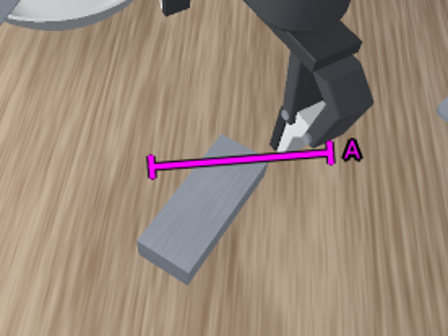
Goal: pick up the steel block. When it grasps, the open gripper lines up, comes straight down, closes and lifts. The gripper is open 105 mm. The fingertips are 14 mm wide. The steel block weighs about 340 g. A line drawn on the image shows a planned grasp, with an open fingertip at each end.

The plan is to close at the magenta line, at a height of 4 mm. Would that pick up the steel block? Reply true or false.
false
